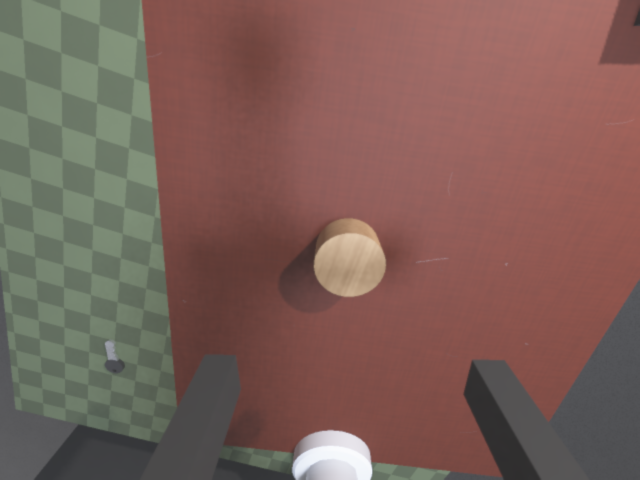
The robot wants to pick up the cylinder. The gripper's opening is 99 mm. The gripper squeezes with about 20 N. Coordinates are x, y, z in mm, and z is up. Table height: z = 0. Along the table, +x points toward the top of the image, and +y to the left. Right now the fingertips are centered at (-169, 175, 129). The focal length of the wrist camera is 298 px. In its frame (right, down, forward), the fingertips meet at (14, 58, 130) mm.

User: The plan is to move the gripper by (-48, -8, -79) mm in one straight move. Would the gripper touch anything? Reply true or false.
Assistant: false

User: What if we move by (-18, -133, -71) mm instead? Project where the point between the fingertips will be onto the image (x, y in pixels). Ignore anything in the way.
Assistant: (544, 314)

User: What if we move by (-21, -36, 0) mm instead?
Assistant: (427, 410)
